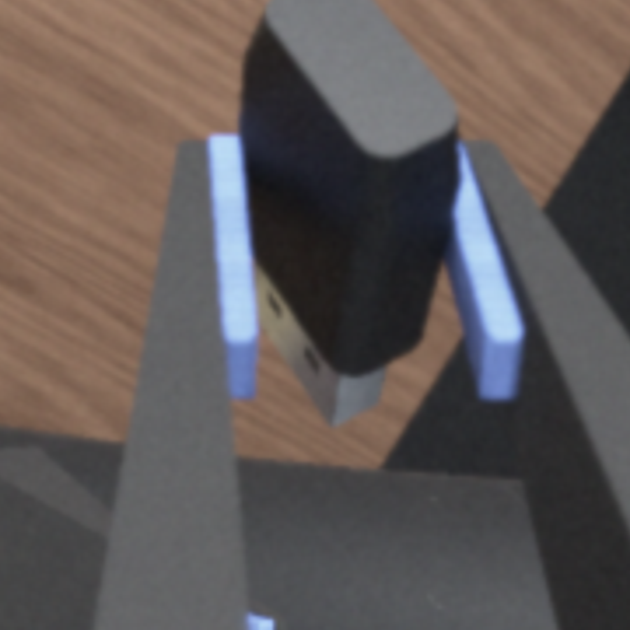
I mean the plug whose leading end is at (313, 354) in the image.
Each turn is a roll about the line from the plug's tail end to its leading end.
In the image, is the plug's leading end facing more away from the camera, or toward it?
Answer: away
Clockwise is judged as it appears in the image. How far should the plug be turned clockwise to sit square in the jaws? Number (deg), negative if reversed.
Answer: 29
